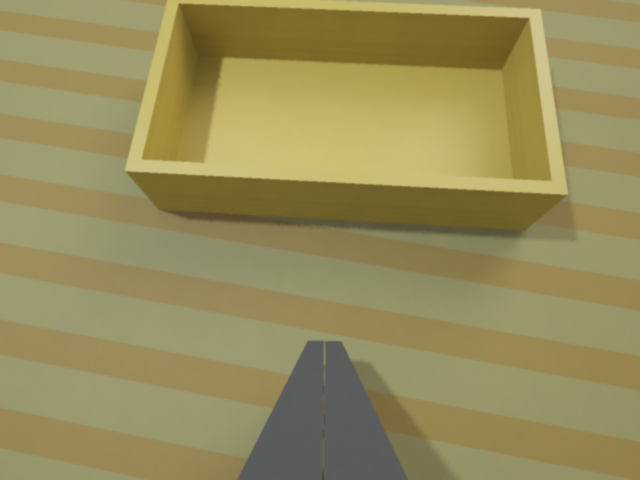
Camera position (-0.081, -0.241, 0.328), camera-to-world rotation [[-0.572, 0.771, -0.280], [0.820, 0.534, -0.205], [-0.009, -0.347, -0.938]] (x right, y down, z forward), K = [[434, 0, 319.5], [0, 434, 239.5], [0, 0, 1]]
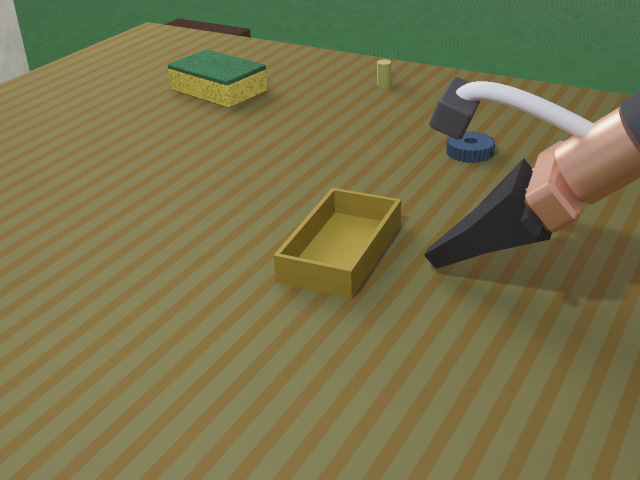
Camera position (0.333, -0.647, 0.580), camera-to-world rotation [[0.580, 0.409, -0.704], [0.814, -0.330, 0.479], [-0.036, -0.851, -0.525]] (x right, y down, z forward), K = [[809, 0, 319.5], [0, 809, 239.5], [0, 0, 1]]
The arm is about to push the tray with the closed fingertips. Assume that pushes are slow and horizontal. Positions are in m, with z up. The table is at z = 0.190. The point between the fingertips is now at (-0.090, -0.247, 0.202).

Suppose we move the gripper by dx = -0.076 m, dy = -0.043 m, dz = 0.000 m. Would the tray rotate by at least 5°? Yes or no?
No
